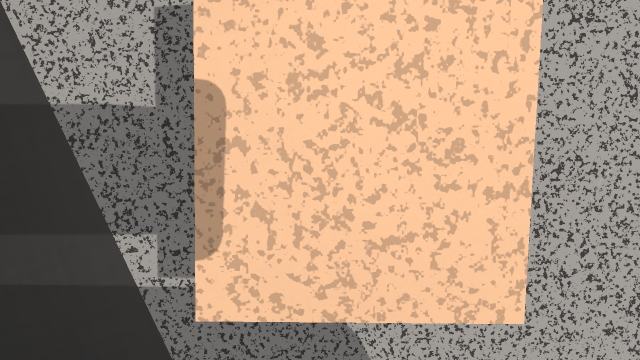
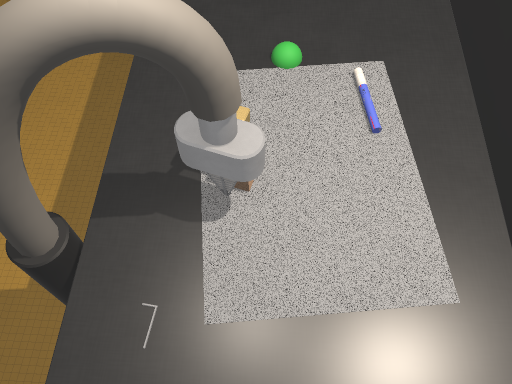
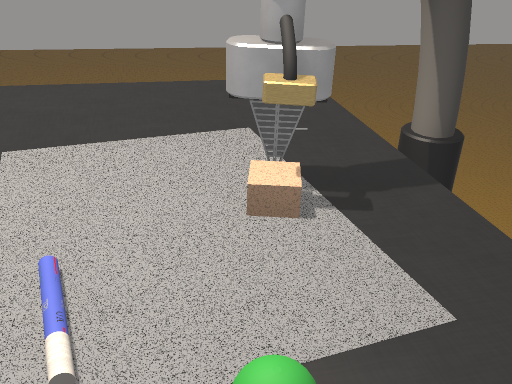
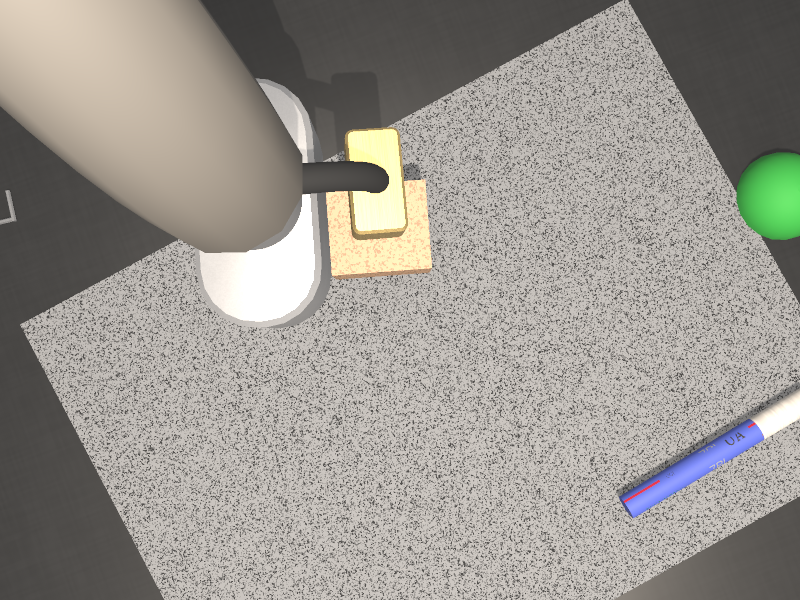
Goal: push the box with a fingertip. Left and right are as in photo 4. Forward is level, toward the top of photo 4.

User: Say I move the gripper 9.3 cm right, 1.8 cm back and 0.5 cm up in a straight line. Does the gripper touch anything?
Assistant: Yes
